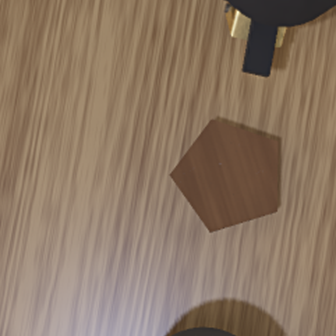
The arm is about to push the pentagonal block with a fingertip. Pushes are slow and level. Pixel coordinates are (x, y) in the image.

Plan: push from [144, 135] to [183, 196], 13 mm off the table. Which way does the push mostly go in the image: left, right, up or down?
down

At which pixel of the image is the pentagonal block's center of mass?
[229, 177]

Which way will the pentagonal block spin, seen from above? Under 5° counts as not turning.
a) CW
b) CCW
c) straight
b
